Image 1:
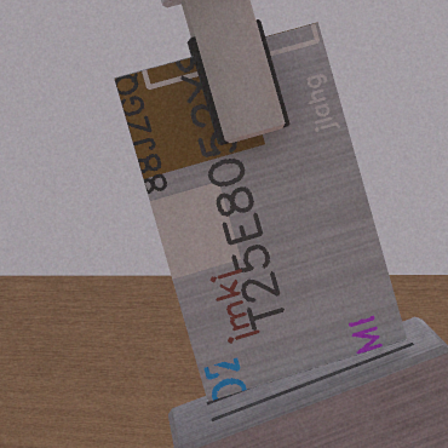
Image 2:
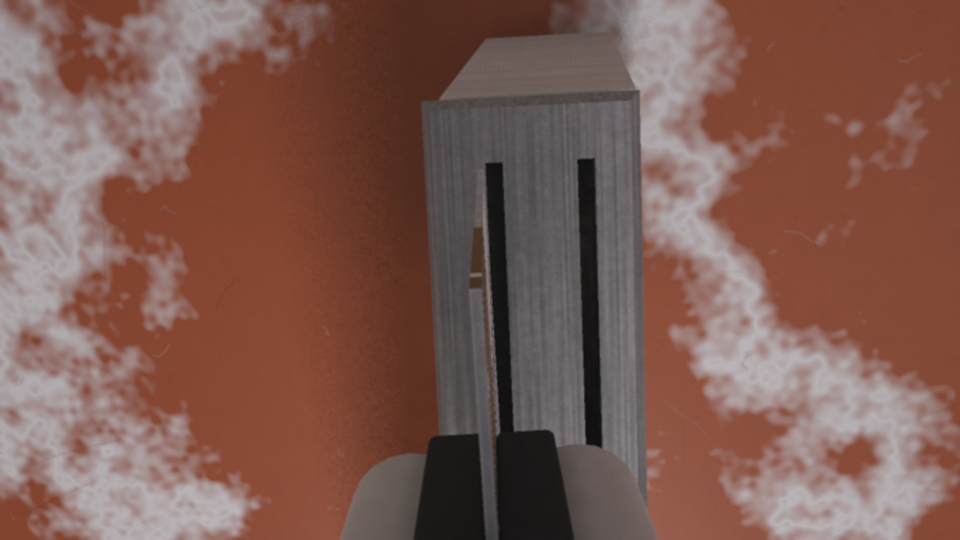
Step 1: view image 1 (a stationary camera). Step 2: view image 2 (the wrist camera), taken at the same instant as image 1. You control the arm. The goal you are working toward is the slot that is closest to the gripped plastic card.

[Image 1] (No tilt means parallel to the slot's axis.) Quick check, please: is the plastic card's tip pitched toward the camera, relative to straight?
Yes
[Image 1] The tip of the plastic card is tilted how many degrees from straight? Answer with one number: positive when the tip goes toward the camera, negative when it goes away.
+6°
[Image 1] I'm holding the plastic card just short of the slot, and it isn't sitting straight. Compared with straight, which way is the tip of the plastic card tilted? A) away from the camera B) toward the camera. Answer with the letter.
B
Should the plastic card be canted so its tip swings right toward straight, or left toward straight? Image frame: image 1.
Right
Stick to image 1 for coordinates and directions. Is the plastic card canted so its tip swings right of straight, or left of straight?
Left
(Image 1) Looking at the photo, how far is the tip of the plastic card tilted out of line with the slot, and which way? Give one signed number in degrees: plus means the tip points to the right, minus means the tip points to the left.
-3°
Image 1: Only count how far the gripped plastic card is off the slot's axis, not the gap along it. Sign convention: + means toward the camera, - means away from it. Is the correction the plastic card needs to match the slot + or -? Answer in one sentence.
The correction is -.
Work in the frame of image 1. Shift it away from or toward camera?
Away
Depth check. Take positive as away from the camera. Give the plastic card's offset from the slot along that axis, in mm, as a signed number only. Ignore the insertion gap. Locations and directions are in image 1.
-1
